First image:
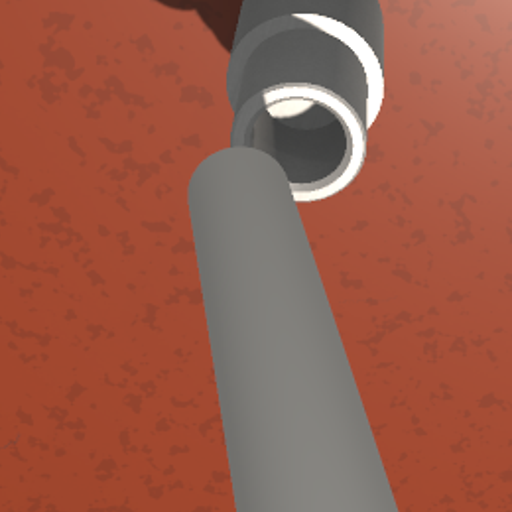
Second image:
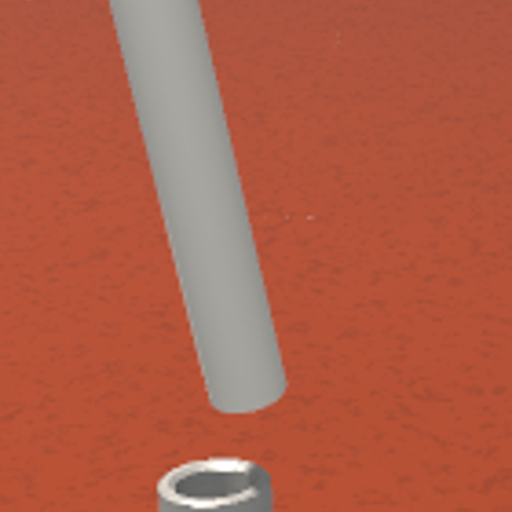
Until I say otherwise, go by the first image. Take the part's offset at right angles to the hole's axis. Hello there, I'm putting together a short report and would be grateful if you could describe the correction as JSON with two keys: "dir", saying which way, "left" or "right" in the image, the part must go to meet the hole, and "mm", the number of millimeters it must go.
{"dir": "right", "mm": 5.9}
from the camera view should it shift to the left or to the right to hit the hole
to the right
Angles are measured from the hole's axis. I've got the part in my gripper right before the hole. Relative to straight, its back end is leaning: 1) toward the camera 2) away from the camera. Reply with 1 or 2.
1
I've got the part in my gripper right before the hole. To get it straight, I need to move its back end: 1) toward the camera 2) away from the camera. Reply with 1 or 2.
2
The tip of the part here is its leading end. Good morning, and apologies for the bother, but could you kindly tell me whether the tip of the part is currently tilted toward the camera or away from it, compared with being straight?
Away
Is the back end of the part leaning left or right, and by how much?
Right, 10°
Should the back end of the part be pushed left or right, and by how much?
Left, 10°
